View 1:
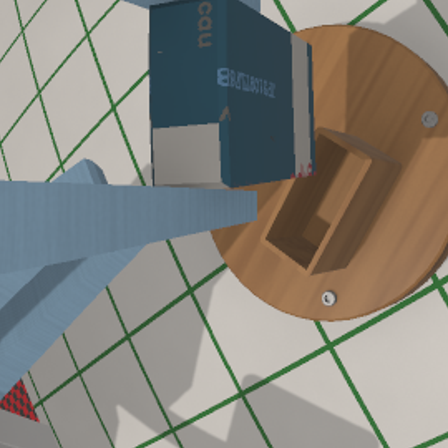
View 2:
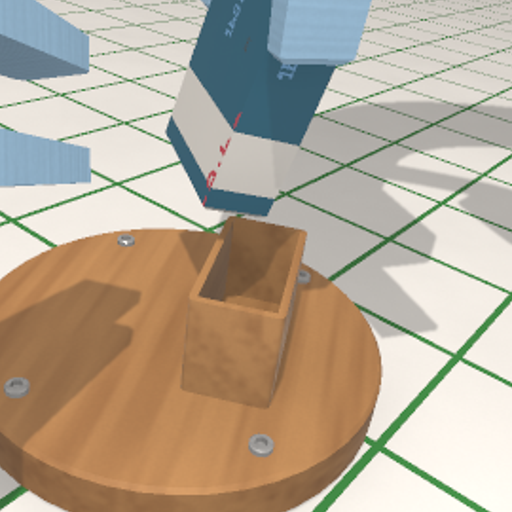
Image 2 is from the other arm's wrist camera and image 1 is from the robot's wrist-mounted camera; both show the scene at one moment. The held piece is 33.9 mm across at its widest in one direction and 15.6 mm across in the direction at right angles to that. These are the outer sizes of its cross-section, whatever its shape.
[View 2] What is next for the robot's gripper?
Swing the held piece's back end 15 degrees to the left, pivoting on its leading end. Turn it 32 degrees clockwise, as seen from its back end. Move the held piece 11.8 mm to the right and 20.8 mm nearer to the camera. Then push it straight in.
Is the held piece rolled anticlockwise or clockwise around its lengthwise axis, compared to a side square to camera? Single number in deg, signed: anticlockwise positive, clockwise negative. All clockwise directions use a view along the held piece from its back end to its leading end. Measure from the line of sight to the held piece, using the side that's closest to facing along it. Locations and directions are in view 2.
27
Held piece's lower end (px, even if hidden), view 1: (286, 111)
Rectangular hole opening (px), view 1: (312, 201)
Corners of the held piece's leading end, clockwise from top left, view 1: (262, 55), (308, 51), (312, 170), (265, 172)
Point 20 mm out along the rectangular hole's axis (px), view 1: (273, 201)
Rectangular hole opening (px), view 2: (253, 261)
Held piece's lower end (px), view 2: (211, 176)
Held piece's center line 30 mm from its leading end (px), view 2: (259, 56)
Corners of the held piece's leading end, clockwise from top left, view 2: (169, 139), (216, 149), (258, 217), (205, 208)
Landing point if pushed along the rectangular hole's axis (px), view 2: (207, 211)
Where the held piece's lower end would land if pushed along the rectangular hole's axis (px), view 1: (304, 116)
